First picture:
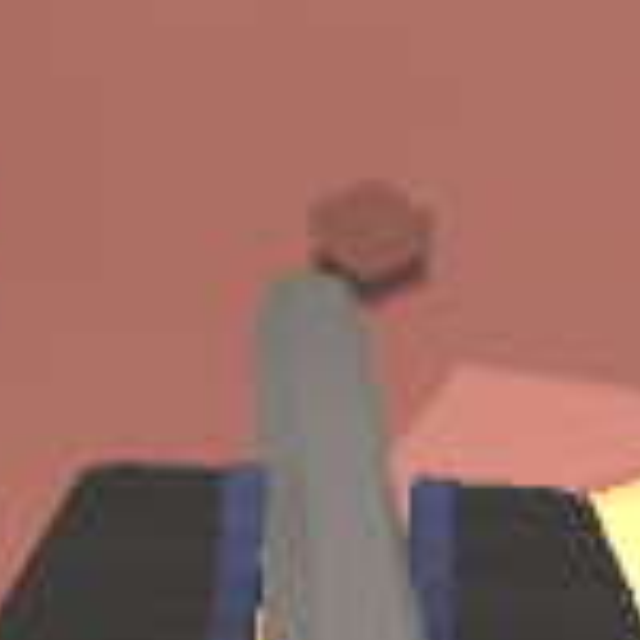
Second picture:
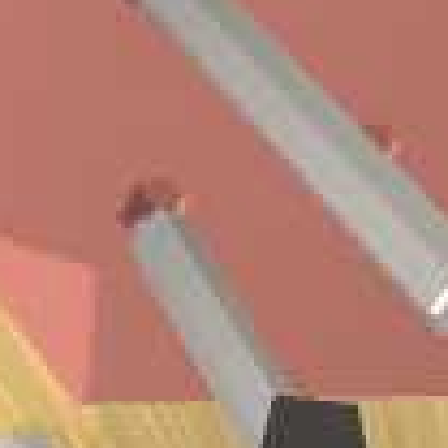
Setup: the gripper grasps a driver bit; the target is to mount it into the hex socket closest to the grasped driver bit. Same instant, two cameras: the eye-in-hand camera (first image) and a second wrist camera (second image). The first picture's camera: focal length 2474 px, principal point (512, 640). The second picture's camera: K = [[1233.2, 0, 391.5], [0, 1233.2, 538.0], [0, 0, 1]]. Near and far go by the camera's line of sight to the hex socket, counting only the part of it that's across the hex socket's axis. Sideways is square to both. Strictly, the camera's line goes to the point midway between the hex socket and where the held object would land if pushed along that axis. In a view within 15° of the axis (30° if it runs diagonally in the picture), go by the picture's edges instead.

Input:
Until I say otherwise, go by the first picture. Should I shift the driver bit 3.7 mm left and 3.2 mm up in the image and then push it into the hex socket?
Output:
Not yet. That move goes the wrong way. Swing the driver bit's back end 3.2° left and 4.5° up in the image, pivoting on its tip. Twist it 24.0° clockwise, as seen from its back end. Move the driver bit 3.7 mm right and 3.2 mm up in the image. Then guide it straight in.
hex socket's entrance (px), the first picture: (372, 243)
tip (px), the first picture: (307, 320)
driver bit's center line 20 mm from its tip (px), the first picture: (320, 429)
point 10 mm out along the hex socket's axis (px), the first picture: (371, 272)
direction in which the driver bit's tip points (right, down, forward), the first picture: [-0.11, -0.39, 0.92]
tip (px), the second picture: (156, 231)
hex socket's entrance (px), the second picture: (154, 208)
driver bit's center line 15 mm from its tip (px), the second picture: (217, 333)
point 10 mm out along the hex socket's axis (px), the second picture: (198, 264)
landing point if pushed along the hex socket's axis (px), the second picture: (123, 189)
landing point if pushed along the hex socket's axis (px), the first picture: (311, 296)
